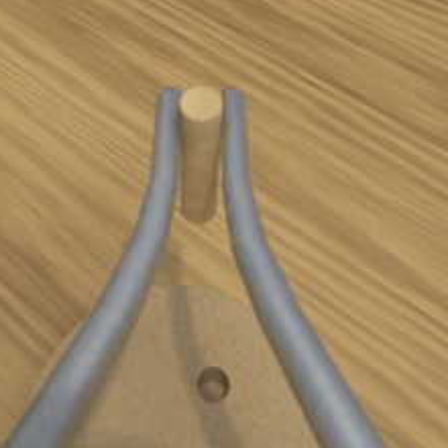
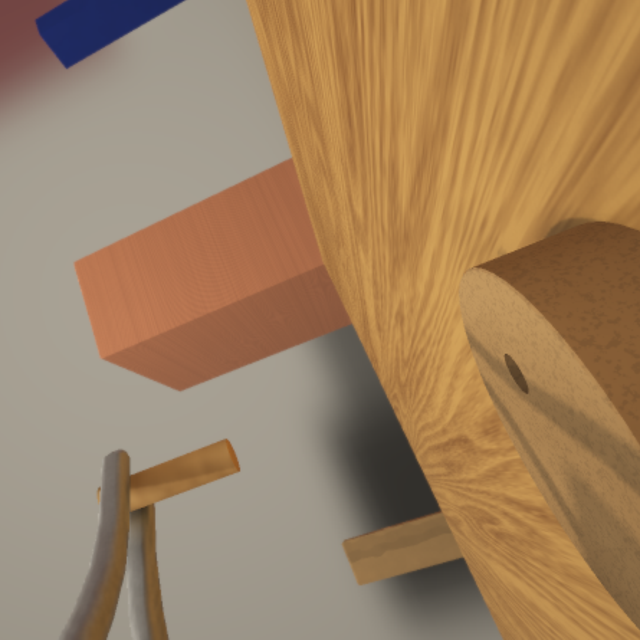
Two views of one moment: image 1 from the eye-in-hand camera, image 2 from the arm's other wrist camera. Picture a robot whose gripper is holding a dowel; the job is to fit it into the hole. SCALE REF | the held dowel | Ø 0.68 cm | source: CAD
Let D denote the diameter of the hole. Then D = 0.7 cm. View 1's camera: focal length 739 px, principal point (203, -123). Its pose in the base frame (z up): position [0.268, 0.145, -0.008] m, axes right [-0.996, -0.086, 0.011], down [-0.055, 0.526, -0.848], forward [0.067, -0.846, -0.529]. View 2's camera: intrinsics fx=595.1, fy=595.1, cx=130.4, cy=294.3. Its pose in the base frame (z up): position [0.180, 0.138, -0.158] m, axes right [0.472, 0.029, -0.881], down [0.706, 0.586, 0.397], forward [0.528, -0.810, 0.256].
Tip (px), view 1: (198, 207)
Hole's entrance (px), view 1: (213, 384)
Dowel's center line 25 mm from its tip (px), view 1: (200, 119)
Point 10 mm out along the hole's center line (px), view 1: (214, 360)
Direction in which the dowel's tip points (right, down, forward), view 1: [-0.02, 0.83, 0.56]
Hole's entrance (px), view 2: (516, 373)
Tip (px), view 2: (232, 454)
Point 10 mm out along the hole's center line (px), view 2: (454, 395)
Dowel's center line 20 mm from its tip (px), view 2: (143, 488)
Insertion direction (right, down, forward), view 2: [0.88, -0.40, -0.26]
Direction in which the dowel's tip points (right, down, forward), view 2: [0.89, -0.41, -0.22]
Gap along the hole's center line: 51 mm
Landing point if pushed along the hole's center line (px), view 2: (497, 361)
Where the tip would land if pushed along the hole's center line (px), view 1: (196, 347)
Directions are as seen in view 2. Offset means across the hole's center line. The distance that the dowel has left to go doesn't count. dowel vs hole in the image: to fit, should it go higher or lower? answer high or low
low
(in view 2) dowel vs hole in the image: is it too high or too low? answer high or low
high
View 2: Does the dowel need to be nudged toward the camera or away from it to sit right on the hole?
Toward it
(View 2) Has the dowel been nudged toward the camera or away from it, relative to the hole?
Away from it
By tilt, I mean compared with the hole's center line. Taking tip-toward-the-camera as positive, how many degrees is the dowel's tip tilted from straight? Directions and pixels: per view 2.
-2 degrees
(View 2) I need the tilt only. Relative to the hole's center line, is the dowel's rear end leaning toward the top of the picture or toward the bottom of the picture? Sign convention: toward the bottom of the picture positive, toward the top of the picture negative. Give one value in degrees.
1
